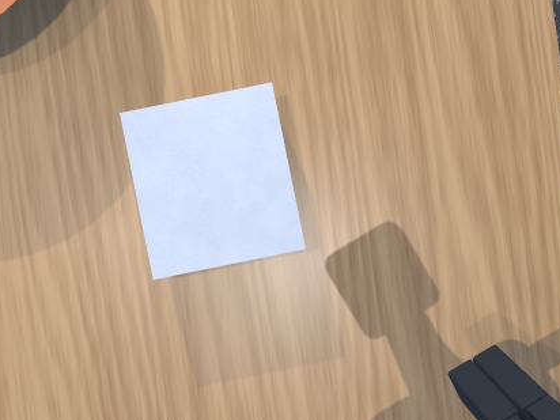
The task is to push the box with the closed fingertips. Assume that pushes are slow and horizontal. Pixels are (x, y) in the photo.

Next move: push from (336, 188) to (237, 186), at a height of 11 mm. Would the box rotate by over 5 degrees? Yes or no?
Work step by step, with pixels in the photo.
In the photo, it goes mostly left.
The center of mass is at (216, 184).
The push's line passes through the center of mass.
Pushing left, through the center of mass, slides it with almost no turn.
Answer: No
